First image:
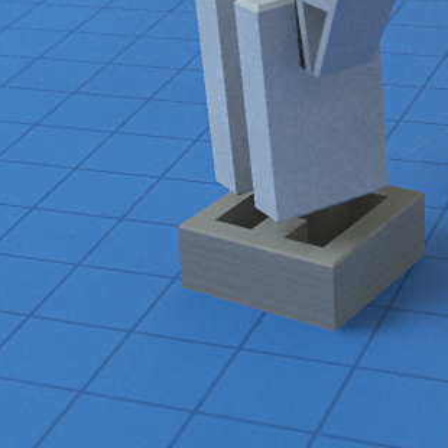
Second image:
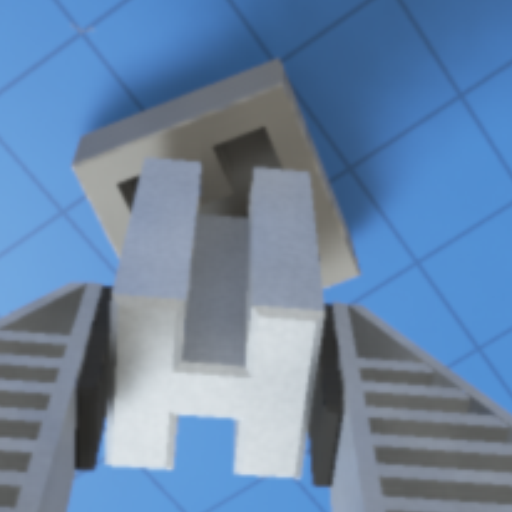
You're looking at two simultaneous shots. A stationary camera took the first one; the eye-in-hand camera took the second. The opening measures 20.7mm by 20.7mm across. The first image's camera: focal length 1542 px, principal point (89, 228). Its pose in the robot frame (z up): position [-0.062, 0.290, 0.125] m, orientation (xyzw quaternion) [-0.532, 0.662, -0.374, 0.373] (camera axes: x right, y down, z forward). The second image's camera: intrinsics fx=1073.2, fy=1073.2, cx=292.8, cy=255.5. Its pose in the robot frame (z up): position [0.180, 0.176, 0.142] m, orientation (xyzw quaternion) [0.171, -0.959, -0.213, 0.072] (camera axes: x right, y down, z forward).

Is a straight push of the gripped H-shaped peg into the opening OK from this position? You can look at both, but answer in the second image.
Not yet. Roll the gripped H-shaped peg 27° counterclockwise, as seen from its tail end. Then push it straight in.

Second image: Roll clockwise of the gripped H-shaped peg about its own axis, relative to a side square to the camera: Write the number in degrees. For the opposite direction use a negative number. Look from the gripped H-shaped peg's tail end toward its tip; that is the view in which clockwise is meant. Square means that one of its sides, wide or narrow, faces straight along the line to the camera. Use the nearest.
1
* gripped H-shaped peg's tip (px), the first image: (300, 187)
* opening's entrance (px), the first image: (301, 208)
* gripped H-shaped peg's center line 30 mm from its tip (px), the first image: (285, 12)
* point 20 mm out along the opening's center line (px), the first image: (297, 95)
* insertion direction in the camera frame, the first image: [0.10, 0.89, 0.44]
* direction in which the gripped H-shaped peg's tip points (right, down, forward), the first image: [0.14, 0.89, 0.43]
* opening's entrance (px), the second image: (221, 223)
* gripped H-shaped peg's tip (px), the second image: (221, 235)
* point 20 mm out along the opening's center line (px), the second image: (221, 293)
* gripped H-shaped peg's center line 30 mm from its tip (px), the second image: (212, 363)
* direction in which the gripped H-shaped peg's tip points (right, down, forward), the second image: [-0.03, -0.46, 0.89]
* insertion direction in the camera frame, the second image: [-0.06, -0.43, 0.90]
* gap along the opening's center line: 3.9 mm
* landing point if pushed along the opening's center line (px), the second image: (221, 223)
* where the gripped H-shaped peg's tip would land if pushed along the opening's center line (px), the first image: (301, 208)

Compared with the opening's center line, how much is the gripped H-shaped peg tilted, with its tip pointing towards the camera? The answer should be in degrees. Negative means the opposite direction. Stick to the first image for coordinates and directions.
1
